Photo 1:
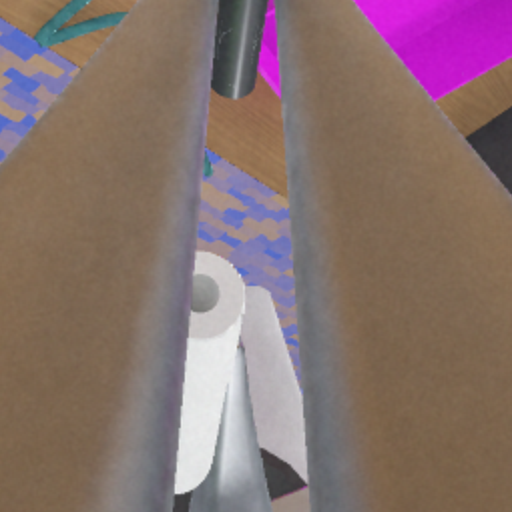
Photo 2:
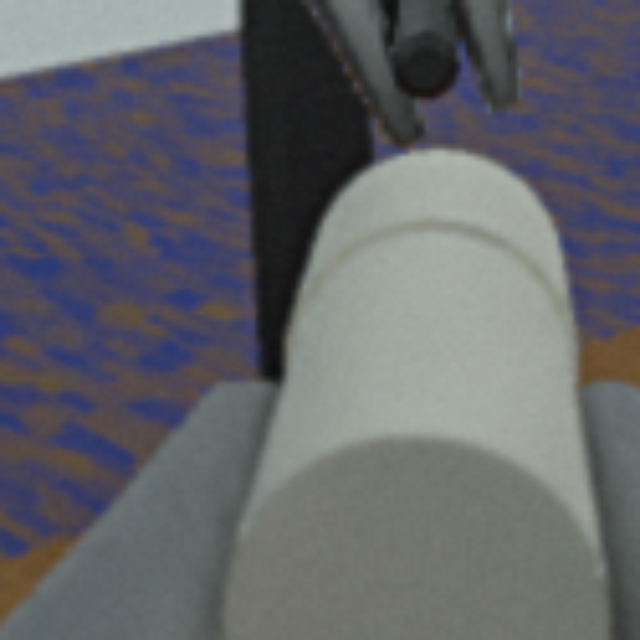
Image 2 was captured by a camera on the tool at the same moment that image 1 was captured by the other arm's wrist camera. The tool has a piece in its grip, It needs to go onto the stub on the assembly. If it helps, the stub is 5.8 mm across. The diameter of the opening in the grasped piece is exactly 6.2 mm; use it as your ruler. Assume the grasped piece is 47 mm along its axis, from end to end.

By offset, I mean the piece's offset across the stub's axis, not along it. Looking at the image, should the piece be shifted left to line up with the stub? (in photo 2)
Yes

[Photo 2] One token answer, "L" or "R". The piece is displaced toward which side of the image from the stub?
R

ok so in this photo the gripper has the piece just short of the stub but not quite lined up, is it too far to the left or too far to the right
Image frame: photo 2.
too far to the right

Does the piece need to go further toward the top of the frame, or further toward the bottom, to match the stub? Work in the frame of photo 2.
Further toward the top

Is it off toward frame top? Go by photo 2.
No

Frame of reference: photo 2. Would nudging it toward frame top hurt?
No
